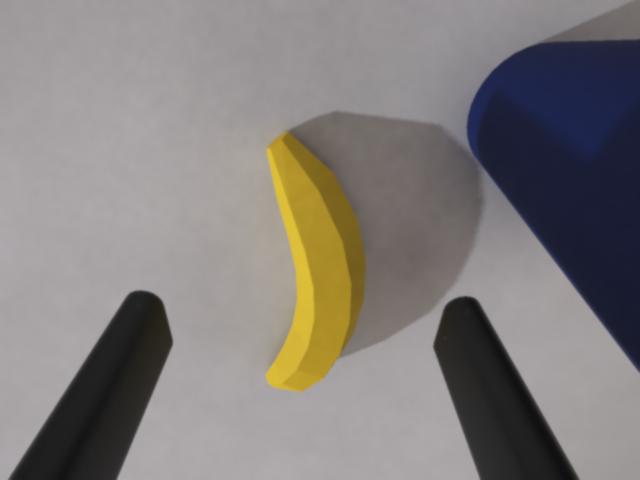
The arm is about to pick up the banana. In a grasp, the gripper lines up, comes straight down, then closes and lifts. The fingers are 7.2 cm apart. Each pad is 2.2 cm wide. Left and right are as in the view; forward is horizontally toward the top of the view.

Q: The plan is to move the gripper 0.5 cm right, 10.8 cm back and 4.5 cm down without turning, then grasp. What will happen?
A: The fingers miss it, and close on air.

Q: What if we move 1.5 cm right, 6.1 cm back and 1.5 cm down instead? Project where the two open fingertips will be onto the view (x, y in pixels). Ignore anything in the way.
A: (255, 409) and (438, 410)

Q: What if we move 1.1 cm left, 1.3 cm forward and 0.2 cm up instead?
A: (110, 287) and (406, 293)
